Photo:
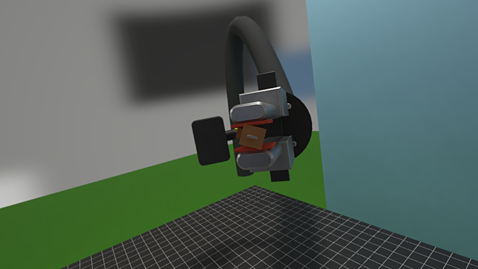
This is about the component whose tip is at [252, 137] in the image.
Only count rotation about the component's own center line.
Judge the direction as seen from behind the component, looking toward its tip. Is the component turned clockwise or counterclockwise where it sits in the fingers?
counterclockwise
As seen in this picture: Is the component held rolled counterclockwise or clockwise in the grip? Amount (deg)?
clockwise, 22.3 degrees
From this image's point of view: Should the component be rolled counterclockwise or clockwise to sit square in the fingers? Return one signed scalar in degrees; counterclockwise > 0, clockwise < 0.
22.3
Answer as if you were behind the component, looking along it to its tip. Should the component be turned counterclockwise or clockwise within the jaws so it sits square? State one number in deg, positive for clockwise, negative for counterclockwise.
22.3
